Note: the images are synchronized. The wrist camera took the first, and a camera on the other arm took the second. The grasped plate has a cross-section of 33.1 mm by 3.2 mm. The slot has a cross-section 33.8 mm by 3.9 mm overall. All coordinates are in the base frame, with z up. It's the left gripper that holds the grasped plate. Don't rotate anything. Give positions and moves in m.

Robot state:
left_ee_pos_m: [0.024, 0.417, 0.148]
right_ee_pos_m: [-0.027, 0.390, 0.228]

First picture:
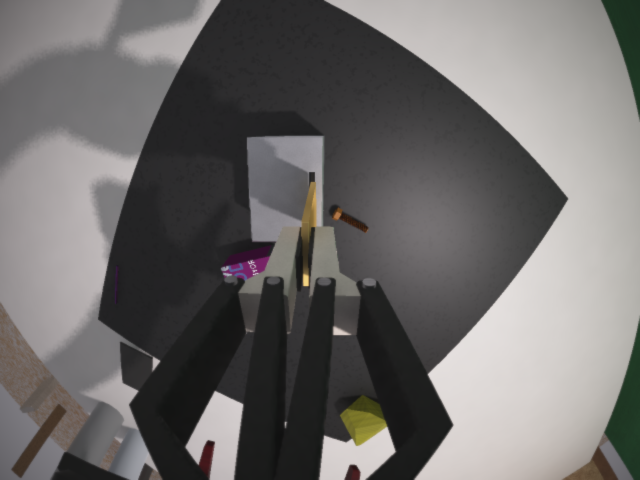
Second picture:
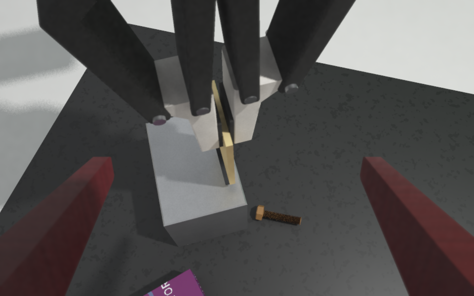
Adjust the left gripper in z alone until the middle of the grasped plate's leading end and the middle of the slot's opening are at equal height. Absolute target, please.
[0.024, 0.417, 0.138]

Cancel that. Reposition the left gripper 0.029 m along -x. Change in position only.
[-0.029, 0.000, 0.000]
